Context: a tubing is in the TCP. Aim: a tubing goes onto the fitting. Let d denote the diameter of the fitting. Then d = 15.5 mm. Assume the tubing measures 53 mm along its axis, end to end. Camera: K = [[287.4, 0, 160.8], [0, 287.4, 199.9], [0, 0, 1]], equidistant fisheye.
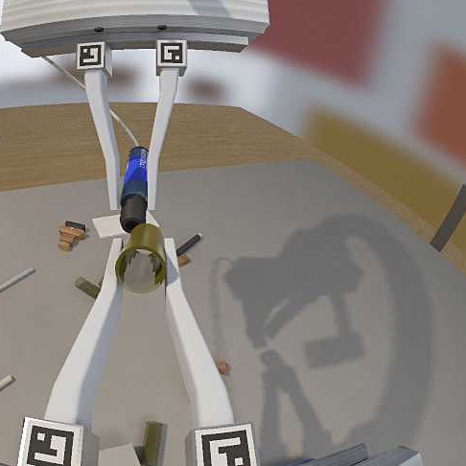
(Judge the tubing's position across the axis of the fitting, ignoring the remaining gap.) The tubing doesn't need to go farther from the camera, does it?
No, it doesn't.
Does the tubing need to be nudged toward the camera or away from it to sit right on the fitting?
Toward it
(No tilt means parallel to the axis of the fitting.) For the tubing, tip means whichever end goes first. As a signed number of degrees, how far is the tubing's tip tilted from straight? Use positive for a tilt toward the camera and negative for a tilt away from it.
-30.8°
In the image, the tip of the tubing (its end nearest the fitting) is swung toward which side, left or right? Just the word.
right
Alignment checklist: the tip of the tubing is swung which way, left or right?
right
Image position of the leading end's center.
(146, 239)
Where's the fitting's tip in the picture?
(132, 225)
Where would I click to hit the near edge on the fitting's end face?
(132, 217)
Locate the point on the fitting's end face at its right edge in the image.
(142, 226)
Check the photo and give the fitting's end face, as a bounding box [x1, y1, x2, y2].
[121, 217, 142, 233]
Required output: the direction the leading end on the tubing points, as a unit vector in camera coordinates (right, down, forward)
[-0.01, -0.07, 1.00]
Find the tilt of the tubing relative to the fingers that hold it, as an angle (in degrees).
31.0°
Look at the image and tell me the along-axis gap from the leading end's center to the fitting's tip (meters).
0.0089 m
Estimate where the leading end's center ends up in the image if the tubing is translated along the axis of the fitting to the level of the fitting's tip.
(146, 229)
